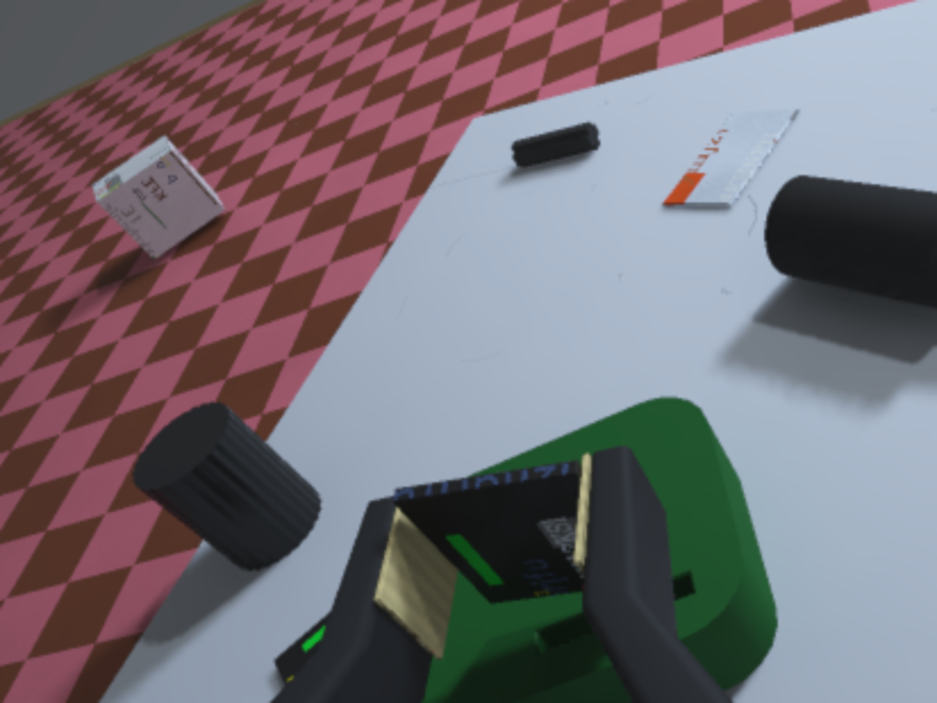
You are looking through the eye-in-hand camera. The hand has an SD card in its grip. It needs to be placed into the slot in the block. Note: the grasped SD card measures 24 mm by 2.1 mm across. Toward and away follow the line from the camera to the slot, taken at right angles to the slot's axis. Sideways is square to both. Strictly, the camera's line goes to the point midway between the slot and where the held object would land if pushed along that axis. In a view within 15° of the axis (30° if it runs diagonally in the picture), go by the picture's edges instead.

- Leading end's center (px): (566, 588)
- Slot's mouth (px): (612, 612)
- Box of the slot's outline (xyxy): [536, 572, 693, 652]
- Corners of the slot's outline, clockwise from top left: (536, 631), (689, 572), (693, 592), (537, 652)
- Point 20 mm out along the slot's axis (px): (549, 536)
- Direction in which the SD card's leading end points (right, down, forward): [0.22, 0.52, 0.82]
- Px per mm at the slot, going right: 6.8
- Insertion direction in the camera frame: [0.38, 0.62, 0.68]
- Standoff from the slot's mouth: 0.46 cm
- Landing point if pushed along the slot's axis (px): (580, 604)
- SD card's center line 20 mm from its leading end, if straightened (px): (499, 510)
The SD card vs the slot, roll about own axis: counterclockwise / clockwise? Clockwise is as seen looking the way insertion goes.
Clockwise
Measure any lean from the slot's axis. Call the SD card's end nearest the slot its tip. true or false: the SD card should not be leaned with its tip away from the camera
true
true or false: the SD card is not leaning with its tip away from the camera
false
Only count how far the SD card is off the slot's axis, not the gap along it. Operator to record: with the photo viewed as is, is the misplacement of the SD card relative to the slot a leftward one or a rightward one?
Leftward
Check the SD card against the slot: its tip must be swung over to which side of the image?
Right
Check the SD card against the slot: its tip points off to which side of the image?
Left
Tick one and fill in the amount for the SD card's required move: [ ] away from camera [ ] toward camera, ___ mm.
Toward camera, 5.7 mm
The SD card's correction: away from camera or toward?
Toward the camera.
